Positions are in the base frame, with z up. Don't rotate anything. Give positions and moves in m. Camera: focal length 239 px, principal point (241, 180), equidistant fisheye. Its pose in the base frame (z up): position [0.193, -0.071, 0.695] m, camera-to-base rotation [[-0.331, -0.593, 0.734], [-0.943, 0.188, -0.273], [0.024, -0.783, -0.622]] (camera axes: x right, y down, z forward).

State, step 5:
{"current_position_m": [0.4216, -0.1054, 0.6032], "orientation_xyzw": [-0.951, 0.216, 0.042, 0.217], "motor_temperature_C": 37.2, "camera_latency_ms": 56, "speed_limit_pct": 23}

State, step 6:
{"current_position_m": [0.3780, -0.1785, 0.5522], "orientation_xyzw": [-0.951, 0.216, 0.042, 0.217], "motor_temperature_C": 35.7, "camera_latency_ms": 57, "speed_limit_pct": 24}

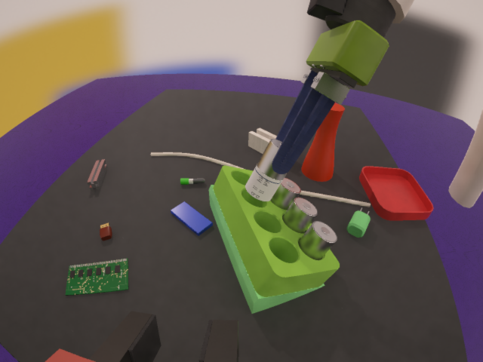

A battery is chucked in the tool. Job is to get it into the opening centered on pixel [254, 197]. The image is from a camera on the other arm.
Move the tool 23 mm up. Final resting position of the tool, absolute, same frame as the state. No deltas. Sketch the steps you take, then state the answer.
Now at [0.3780, -0.1785, 0.5522]
Move by [0.0000, 0.0000, 0.0230]
x: 0.3780 + 0.0000 = 0.3780
y: -0.1785 + 0.0000 = -0.1785
z: 0.5522 + 0.0230 = 0.5752
=> [0.3780, -0.1785, 0.5752]
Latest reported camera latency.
57 ms
